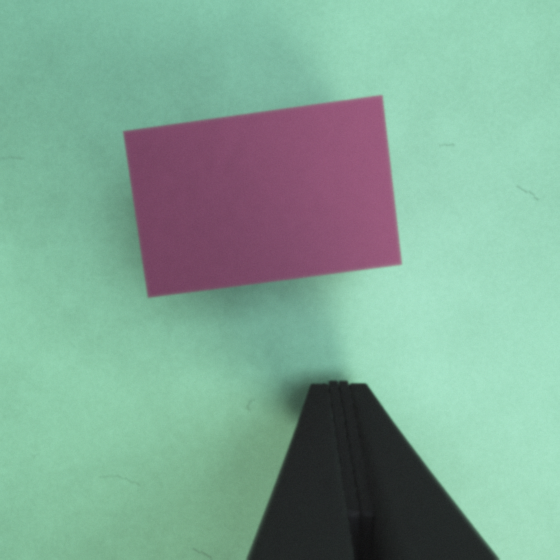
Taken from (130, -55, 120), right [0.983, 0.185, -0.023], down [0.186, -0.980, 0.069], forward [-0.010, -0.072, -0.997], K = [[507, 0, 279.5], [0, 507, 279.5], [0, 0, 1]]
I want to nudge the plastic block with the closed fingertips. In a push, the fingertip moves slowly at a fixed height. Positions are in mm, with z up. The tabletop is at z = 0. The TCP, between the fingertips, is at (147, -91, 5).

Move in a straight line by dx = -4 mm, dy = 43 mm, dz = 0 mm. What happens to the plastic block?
It slides, and turns counterclockwise by about 30° (seen from above).
